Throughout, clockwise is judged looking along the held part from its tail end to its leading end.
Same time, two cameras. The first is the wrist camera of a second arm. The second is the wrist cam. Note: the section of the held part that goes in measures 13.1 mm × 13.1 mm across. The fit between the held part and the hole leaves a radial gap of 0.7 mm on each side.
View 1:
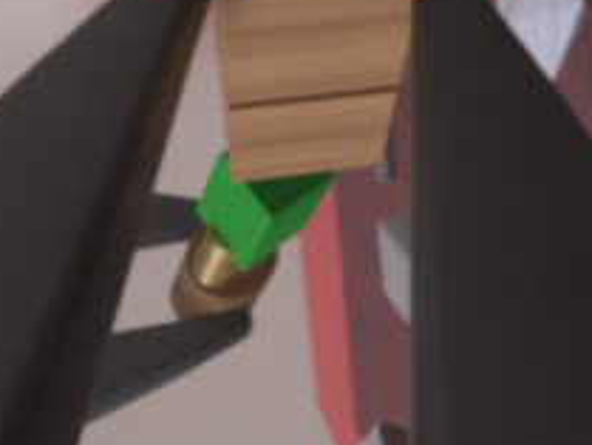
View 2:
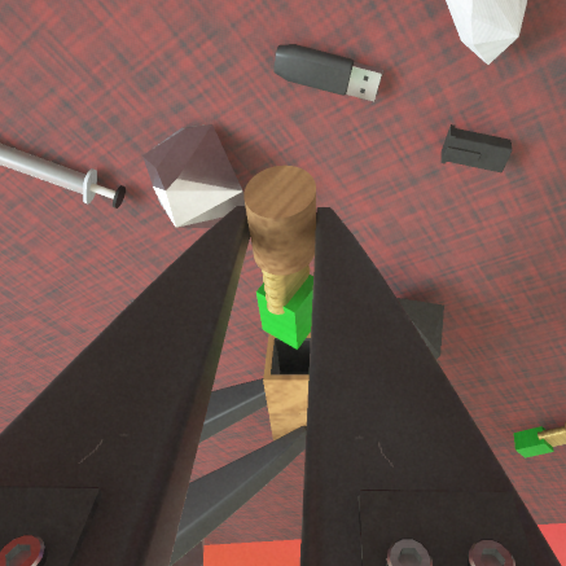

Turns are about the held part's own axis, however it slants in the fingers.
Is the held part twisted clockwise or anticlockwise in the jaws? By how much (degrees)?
Clockwise, 31°
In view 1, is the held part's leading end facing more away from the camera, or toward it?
Toward
